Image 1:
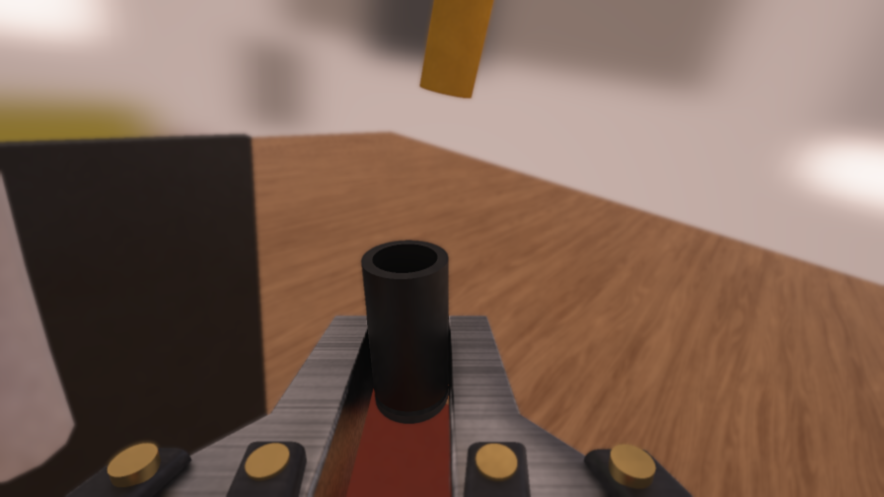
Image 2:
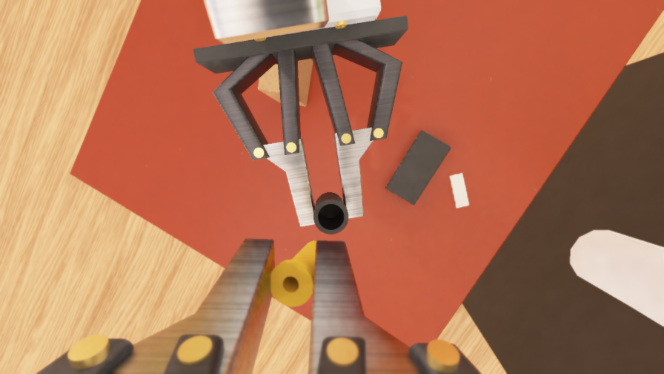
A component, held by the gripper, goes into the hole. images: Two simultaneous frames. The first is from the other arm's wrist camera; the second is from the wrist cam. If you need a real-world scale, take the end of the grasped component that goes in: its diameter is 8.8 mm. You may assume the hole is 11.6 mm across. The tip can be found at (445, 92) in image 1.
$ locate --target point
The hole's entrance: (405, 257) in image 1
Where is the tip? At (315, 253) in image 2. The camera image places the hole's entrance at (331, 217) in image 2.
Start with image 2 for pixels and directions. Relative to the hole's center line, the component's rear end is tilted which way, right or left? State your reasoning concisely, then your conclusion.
Tip at (315, 253)
20 mm back along its center line: (299, 273)
If it were straight, that would be at (314, 274)
The difference has a component of 15.0 px left
At about 3.56 px/mm, that's 15.0 / 3.56 = 4.2 mm
Its rear end leans asin(4.2 / 20) = 12° that way, so its tip points right
=> left
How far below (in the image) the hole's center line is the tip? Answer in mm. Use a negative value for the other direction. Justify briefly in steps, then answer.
Tip at (315, 253), hole at (331, 217)
Gap along the axis ≈ 26.9 mm
Pushed straight in, it lands at (317, 234)
Its miss has a component of 17.4 px down in the image
Scale that way ≈ 2.26 px/mm
Offset = 17.4 / 2.26 = 7.7 mm
=> 7.7
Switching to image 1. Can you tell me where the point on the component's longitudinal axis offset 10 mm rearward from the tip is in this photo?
(459, 23)
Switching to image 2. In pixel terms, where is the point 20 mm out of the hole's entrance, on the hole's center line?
(332, 226)
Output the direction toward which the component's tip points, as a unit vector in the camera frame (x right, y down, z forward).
[0.18, -0.08, 0.98]
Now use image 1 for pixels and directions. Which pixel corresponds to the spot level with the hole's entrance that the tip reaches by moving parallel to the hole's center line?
(445, 242)
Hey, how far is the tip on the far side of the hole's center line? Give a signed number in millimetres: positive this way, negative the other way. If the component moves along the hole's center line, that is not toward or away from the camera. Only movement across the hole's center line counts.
6.3
